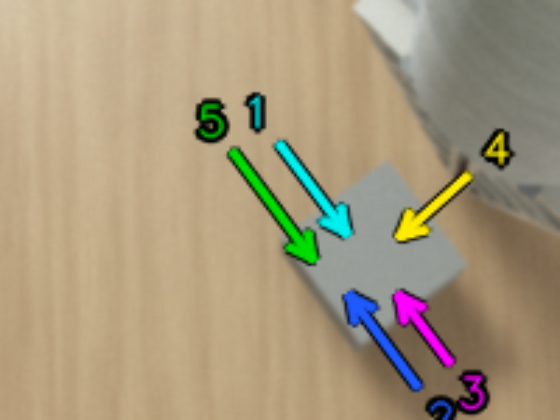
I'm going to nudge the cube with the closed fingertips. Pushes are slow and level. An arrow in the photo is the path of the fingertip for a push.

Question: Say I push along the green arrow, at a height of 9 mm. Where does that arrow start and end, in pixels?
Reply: From (233, 152) to (312, 258)

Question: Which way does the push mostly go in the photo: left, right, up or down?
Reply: down

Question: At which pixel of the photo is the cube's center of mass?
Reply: (371, 259)

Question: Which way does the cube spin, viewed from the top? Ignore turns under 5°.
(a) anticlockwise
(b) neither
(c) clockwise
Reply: a
